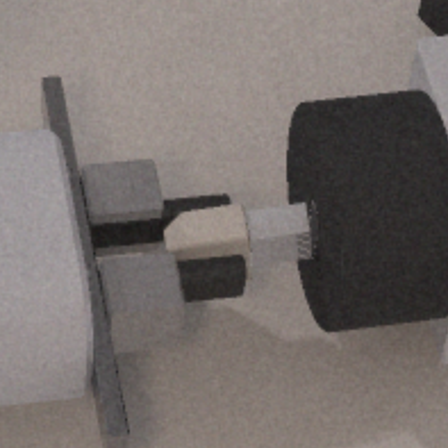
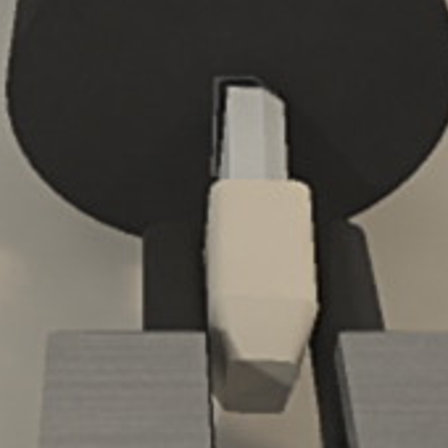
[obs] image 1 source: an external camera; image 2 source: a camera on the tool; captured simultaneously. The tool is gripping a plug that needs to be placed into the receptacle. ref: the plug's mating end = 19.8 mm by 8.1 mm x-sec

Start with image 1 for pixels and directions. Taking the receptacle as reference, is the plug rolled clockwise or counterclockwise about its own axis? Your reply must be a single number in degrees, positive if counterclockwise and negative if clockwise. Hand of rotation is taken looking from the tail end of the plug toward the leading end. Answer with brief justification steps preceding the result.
Across its leading end, its midline runs from x=306, y=221 to x=310, y=244
Matched to the receptacle, that would run from x=306, y=222 to x=310, y=244
So it's rolled about 2° clockwise
So: -2
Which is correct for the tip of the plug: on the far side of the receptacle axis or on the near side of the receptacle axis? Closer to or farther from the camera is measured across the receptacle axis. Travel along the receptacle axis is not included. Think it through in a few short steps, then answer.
Image 1: leading end at x=308, y=233, receptacle at x=312, y=232
Image 2: leading end at x=251, y=130, receptacle at x=243, y=128
Let g be the gap along the axis, d the offset away from image 1's camera, and s the offset downward in image 1
s ≈ 0.2 mm
In image 1 it looks 1.2 mm out along the axis: 0.98 g + 0.21 d = 1.2
In image 2 it looks 1.1 mm across the axis (right is positive): -0.68 d + 0.74 s = 1.1
Solving: g = 1.5 mm, d = -1.4 mm
So: near side
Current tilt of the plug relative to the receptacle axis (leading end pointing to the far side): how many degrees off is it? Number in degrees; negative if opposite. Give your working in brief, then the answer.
If it were straight, the plug would be seen about 78° from end-on
It's seen about 86° from end-on
Its tail end leans 86 - 78 = 8° to the far side, so its leading end points to the near side
So: -8
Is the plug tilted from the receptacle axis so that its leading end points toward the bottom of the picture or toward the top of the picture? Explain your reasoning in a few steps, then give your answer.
Leading end at x=308, y=233
30 mm back along its center line: x=207, y=248
If it were straight, that would be at x=207, y=245
The difference has a component of 3.5 px toward the bottom of the picture
At about 3.44 px/mm, that's 3.5 / 3.44 = 1.0 mm
Its tail end leans asin(1.0 / 30) = 2° that way, so its leading end points toward the top of the picture
So: up
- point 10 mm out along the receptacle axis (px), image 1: x=279, y=236
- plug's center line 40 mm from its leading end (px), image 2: x=257, y=375
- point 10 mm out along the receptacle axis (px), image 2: x=248, y=175
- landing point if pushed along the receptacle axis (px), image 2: x=250, y=122
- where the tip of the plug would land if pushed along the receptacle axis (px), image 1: x=313, y=232
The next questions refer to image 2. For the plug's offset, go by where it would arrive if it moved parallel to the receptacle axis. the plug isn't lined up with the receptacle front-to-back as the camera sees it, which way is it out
forward, toward the camera
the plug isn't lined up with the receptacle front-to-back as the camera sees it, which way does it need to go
back, away from the camera
